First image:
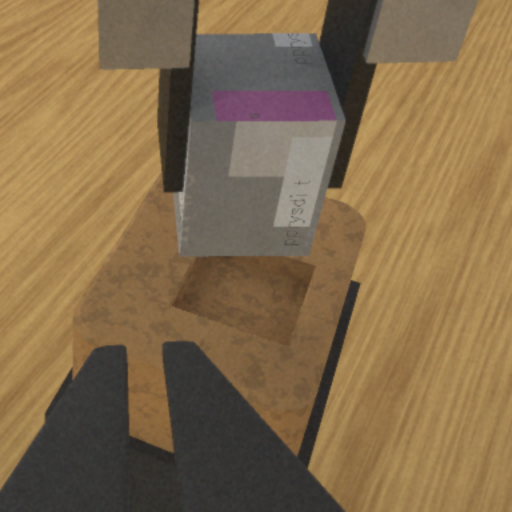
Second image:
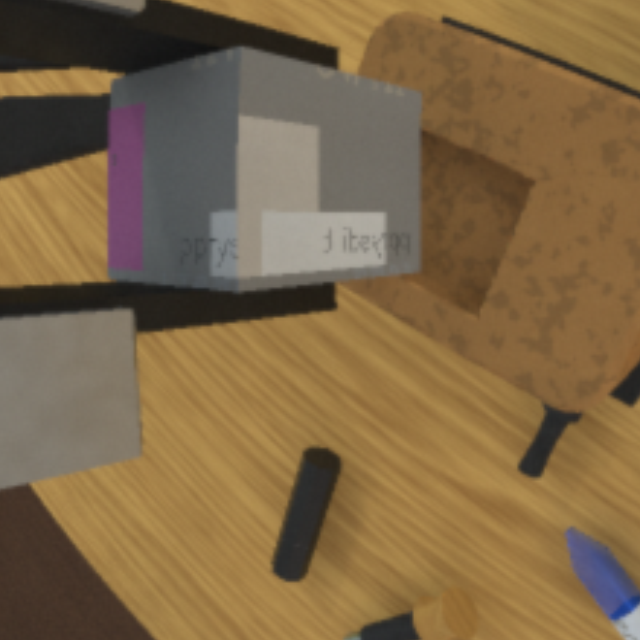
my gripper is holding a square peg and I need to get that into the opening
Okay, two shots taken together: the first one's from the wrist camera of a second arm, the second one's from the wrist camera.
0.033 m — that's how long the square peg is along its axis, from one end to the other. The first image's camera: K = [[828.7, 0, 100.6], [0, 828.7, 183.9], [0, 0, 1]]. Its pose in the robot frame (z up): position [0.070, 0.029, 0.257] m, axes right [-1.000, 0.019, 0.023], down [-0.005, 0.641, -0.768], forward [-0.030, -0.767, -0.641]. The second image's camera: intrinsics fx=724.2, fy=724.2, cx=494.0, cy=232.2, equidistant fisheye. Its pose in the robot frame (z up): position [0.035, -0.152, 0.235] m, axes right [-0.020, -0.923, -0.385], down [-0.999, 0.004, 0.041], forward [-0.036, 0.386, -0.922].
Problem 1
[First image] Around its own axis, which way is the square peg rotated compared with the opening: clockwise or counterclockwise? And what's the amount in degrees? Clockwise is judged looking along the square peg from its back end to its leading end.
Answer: Counterclockwise, 25°
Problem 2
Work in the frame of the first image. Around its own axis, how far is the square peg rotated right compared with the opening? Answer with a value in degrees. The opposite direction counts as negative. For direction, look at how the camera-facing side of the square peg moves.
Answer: 25
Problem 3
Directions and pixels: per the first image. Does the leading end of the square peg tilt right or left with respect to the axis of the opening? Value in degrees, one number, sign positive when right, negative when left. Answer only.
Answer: 0
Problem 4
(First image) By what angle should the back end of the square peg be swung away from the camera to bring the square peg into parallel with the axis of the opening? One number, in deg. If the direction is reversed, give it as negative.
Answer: 5
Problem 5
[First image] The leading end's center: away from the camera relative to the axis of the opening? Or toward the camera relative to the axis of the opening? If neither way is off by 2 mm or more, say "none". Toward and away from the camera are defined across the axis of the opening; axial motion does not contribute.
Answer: Toward
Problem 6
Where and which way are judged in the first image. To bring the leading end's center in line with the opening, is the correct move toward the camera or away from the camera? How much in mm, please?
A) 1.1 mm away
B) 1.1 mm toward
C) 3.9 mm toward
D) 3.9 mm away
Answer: D
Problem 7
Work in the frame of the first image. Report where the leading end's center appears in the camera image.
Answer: (236, 209)
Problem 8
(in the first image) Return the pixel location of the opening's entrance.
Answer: (246, 283)
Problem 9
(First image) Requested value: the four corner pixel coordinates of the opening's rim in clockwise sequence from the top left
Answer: (209, 231), (316, 264), (288, 344), (171, 304)
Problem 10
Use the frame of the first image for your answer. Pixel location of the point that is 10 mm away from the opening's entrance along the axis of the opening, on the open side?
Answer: (252, 251)
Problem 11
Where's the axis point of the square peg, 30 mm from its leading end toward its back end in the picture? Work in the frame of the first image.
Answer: (256, 88)
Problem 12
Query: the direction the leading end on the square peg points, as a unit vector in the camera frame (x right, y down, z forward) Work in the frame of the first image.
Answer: [0.00, 0.71, 0.70]
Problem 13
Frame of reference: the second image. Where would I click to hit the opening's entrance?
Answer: (441, 218)
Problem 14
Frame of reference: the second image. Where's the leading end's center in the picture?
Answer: (350, 184)
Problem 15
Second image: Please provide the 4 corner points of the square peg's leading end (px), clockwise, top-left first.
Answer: (290, 108), (421, 92), (420, 271), (289, 265)
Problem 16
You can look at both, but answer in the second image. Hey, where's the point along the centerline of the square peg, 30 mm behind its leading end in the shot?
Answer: (185, 174)
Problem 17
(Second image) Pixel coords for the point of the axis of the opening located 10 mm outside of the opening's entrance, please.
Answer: (413, 220)
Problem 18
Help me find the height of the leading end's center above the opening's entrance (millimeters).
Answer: 24.0 mm
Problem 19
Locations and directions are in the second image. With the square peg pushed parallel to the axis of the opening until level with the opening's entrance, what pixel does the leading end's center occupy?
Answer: (428, 186)
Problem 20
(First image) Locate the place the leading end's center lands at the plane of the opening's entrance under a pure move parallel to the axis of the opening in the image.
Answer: (222, 292)
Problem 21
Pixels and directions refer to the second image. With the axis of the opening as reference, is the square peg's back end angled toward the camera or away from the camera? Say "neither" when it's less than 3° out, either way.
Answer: Away
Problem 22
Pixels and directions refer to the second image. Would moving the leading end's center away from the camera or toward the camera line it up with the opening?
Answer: Toward
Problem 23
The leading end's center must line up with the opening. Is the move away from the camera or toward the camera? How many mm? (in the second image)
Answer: Toward, 2.5 mm
